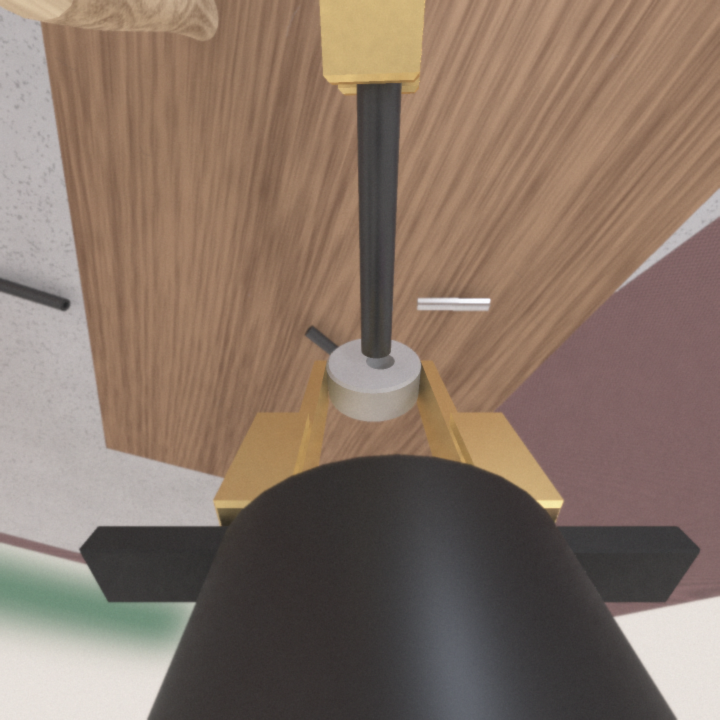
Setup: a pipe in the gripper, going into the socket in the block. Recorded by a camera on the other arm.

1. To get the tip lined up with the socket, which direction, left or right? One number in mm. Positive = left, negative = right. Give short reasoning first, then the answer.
Tip at [376, 350], socket at [380, 360]
Gap along the axis ≈ 11.4 mm
Pushed straight in, it lands at [376, 374]
Its miss has a component of 4.2 px left
Scale that way ≈ 2.43 px/mm
Offset = 4.2 / 2.43 = 1.7 mm
So: -1.7
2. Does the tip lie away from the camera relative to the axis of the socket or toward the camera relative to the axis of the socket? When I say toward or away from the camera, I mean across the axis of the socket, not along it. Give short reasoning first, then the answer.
Tip at [376, 350], socket at [380, 360]
Gap along the axis ≈ 11.4 mm
Pushed straight in, it lands at [376, 374]
Its miss has a component of 13.5 px toward the camera
Scale that way ≈ 1.42 px/mm
Offset = 13.5 / 1.42 = 9.5 mm
So: Toward
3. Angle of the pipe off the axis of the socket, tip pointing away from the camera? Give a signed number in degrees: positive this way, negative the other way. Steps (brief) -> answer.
If it were straight, the pipe would be seen about 57° from end-on
It's seen about 59° from end-on
Its back end leans 59 - 57 = 2° away from the camera, so its tip points toward the camera
So: -2
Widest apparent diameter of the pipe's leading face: 30 px
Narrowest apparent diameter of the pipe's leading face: 15 px
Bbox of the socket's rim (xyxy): [366, 353, 394, 369]
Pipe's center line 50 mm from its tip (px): [377, 205]
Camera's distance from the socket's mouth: 13.6 cm
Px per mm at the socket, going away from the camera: 1.3
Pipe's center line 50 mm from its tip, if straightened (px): [376, 206]
